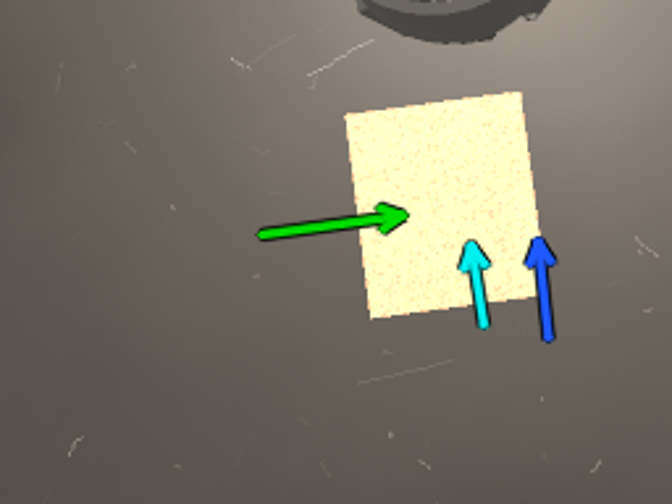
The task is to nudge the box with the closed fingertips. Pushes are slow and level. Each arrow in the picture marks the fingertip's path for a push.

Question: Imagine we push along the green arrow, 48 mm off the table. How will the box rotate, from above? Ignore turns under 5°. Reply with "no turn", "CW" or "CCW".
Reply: no turn
